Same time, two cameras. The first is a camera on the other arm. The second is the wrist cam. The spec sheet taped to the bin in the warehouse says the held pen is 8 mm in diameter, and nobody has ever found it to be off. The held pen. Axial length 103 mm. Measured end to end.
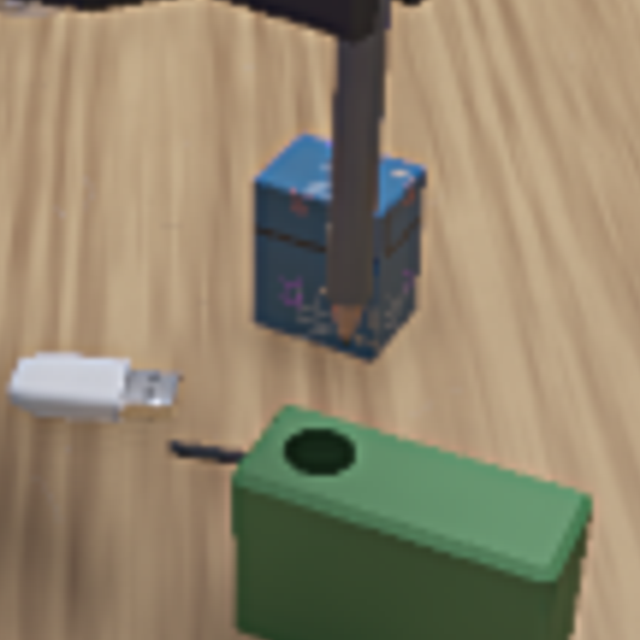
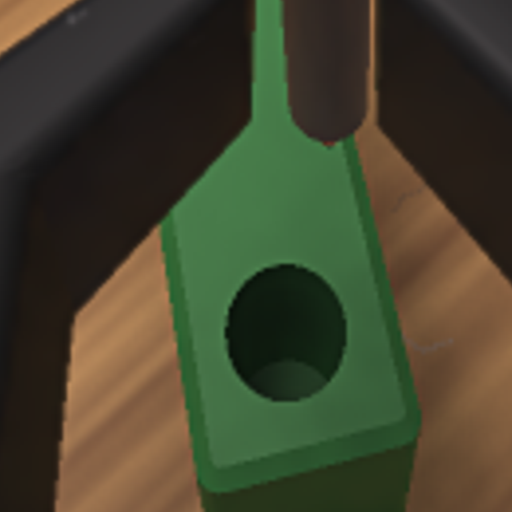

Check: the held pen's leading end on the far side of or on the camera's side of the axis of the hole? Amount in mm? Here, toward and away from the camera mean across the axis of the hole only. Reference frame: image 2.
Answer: Far side, 8.2 mm

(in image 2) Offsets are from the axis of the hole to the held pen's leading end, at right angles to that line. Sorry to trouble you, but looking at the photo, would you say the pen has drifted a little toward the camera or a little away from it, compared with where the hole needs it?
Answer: away

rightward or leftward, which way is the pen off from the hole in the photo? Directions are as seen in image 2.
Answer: rightward

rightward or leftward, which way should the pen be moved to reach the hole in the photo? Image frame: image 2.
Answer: leftward
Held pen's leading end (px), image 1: (345, 346)
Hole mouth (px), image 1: (319, 451)
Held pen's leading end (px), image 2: (329, 144)
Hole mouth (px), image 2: (285, 331)
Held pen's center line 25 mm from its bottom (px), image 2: (326, 38)
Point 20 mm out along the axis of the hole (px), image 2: (284, 271)
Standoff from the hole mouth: 32.2 mm
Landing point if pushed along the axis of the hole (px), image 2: (326, 252)
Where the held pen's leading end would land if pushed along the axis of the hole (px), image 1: (340, 483)

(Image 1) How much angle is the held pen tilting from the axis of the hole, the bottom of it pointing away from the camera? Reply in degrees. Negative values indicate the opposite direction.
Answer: -1
